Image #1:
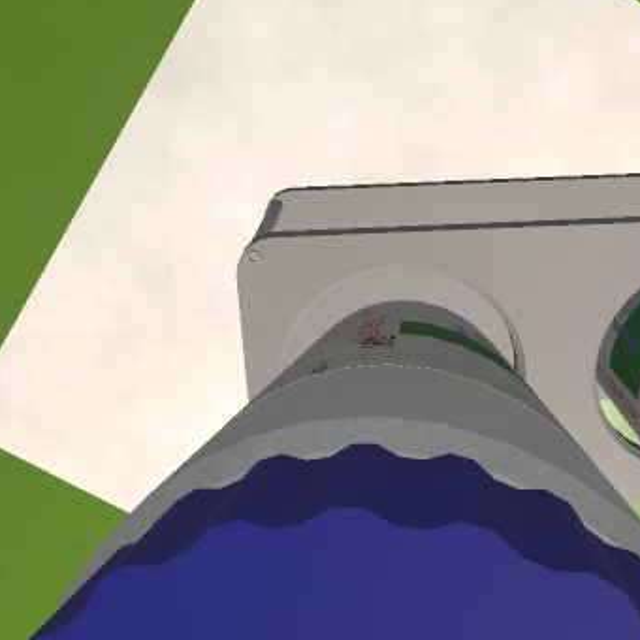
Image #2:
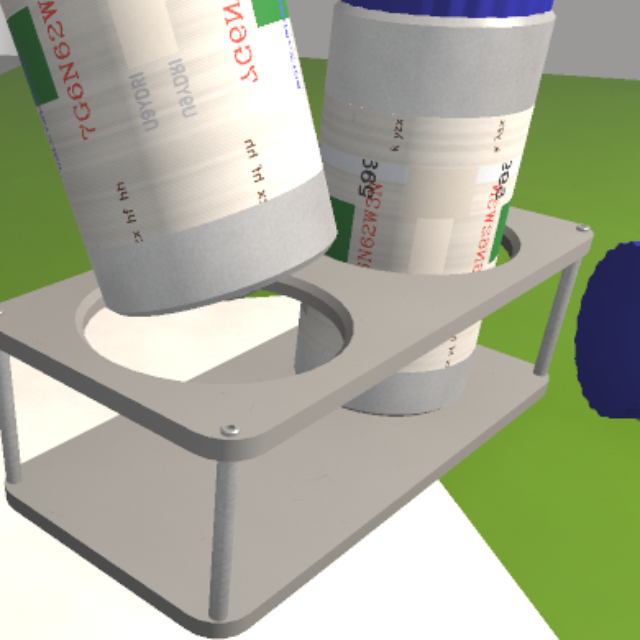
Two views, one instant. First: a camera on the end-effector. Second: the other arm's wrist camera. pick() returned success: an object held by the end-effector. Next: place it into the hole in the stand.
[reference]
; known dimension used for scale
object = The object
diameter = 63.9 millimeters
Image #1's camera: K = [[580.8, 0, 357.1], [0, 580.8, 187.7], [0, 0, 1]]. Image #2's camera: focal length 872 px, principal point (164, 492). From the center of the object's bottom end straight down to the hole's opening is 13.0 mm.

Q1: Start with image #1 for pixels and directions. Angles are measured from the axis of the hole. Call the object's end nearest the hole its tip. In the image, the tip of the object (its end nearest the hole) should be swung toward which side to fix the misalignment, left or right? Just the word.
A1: left

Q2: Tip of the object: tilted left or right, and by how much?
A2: Right by 3°

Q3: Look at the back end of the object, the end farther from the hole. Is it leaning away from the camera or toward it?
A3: Toward it

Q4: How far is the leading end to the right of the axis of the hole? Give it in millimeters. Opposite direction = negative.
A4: -0.4

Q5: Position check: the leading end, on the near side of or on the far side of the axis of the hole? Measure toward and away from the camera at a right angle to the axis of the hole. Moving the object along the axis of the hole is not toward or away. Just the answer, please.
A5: far side

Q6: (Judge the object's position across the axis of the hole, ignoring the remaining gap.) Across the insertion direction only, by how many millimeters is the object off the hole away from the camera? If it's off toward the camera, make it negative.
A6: +1.7 mm

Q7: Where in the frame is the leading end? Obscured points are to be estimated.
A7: (405, 411)

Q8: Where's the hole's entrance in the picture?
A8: (401, 381)

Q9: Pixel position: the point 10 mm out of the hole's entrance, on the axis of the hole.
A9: (404, 400)

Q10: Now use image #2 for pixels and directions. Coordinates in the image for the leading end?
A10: (220, 273)

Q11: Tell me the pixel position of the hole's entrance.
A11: (213, 316)

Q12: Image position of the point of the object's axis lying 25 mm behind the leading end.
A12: (193, 179)

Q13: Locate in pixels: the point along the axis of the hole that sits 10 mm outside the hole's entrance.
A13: (215, 282)

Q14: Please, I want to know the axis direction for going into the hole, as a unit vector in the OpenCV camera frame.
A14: [-0.01, 0.81, 0.59]

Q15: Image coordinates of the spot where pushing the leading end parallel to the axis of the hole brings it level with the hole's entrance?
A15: (218, 318)

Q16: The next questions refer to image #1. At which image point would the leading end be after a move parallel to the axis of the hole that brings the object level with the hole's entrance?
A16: (401, 386)
